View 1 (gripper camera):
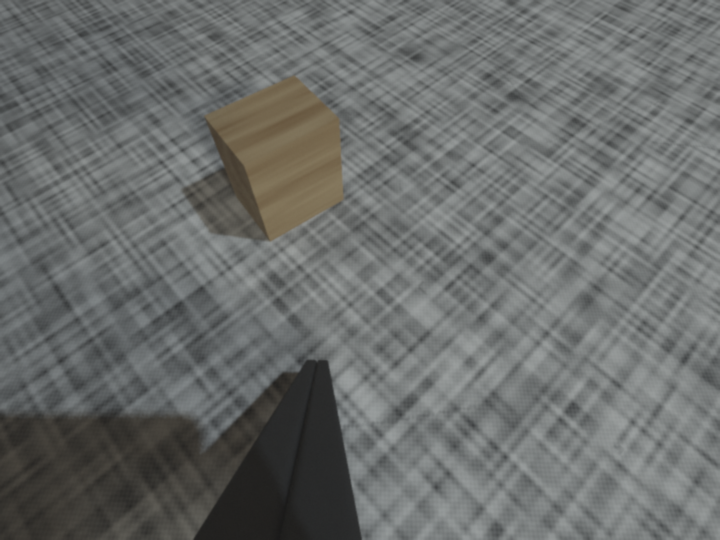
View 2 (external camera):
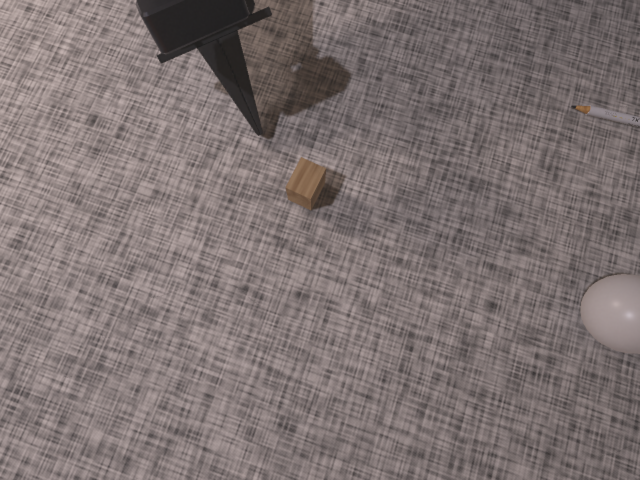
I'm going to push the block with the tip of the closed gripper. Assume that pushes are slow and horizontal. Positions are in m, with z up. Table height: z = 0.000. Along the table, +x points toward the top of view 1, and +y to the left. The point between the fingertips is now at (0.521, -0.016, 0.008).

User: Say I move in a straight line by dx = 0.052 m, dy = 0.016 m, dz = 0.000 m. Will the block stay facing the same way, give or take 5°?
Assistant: No

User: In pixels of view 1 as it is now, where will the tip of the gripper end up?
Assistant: (271, 204)

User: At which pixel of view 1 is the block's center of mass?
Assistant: (281, 162)

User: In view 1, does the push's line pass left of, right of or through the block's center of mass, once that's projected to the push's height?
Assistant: Left of it

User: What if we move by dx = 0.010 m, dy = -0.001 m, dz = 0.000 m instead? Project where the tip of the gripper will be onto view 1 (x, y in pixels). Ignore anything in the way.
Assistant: (323, 340)

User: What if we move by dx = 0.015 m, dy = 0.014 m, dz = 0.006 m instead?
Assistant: (260, 309)
